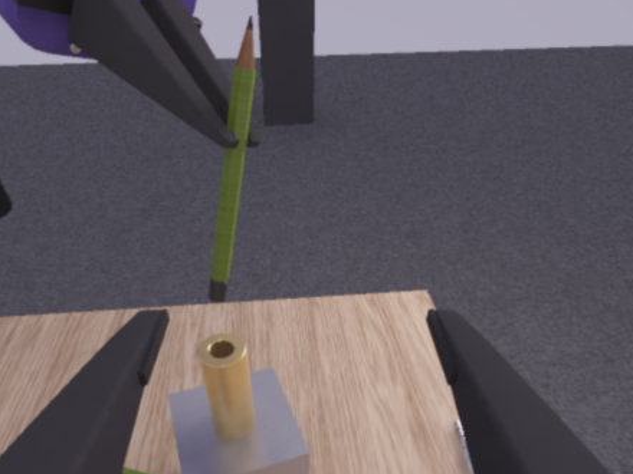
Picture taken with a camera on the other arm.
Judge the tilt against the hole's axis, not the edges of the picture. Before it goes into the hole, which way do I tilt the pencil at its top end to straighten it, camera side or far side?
Camera side
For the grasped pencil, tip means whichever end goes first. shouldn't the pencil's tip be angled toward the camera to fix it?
no
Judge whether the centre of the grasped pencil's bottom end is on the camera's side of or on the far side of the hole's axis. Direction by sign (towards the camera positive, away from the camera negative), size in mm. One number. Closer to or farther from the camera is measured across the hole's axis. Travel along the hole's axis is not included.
-5.4
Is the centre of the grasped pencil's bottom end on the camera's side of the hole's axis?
no
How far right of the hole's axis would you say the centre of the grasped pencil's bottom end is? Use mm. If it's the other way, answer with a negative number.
1.9
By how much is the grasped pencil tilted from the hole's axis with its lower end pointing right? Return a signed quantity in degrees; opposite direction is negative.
-14.1
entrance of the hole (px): (221, 348)
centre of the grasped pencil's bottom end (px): (217, 299)
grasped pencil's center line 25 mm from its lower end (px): (222, 255)
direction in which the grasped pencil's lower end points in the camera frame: [-0.19, 0.85, 0.50]
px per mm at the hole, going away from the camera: 1.2
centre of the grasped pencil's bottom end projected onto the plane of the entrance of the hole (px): (223, 341)
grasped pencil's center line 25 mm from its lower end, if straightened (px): (210, 259)
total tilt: 16.4°
